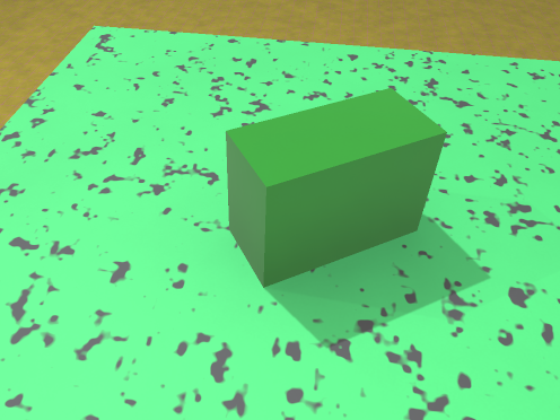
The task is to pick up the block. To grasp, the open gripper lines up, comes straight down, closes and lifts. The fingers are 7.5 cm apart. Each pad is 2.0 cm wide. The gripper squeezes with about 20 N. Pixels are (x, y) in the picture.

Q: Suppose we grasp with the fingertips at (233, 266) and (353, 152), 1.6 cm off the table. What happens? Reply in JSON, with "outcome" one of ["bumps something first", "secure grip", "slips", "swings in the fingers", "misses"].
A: {"outcome": "bumps something first"}
